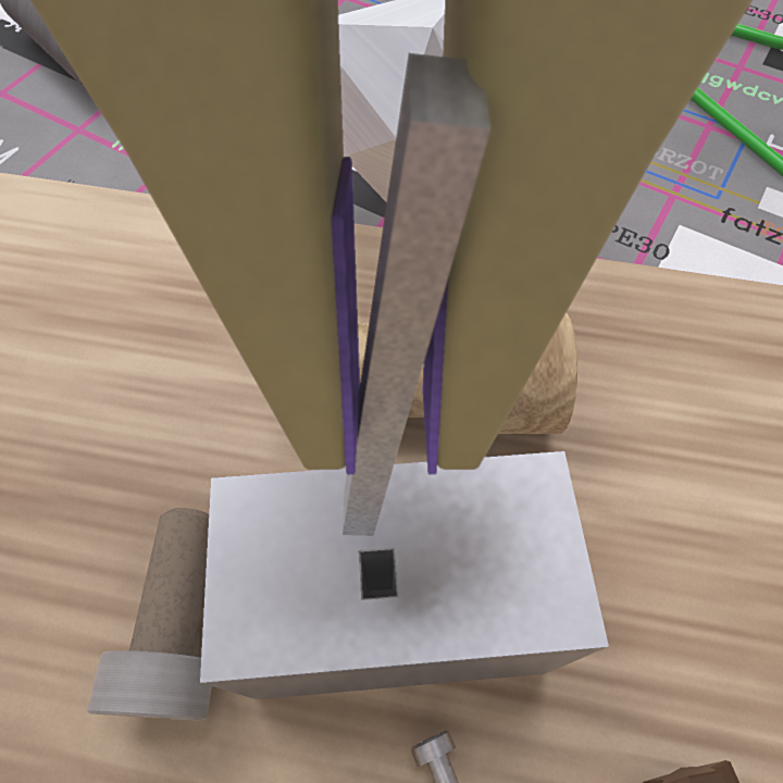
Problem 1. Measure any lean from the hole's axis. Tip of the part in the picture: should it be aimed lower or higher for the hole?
higher

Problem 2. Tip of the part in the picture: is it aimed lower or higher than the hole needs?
lower

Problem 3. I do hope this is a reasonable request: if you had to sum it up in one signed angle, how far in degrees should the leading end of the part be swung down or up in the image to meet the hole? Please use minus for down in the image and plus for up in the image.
+3°

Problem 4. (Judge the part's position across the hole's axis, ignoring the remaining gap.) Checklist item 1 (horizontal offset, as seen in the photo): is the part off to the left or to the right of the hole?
Left

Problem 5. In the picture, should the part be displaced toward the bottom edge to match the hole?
Yes

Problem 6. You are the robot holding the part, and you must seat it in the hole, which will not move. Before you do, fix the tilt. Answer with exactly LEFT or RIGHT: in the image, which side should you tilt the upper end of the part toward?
LEFT

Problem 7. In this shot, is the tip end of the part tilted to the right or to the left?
It's tilted to the left.

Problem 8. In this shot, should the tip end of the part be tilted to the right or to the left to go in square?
It should be tilted to the right.

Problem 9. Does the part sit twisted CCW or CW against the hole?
It sits twisted 5° CW.

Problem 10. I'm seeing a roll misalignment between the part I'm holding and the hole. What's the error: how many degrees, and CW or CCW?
5° CW

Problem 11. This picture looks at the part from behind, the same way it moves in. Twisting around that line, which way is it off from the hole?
Clockwise.
